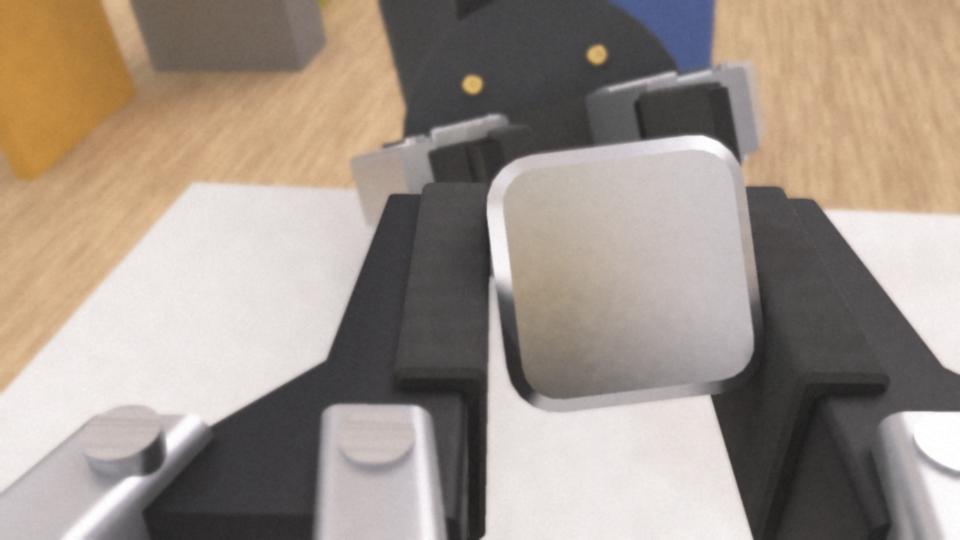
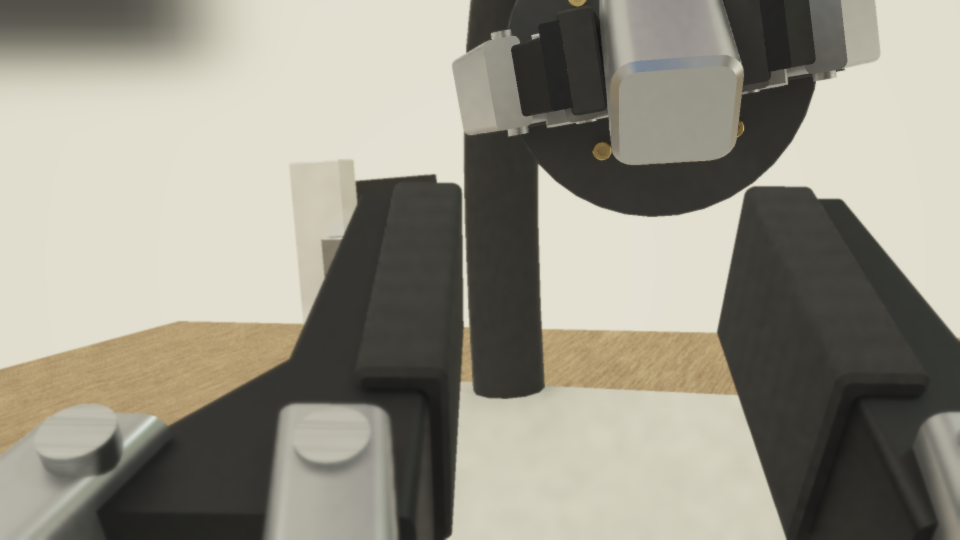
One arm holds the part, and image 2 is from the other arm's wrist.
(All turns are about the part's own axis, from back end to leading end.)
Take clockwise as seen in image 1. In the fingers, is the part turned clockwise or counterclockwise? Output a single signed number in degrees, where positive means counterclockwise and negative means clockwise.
8
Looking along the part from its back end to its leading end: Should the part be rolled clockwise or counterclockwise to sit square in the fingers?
clockwise
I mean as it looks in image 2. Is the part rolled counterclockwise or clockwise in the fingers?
clockwise
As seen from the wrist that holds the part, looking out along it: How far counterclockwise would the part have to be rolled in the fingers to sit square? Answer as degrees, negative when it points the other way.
-8
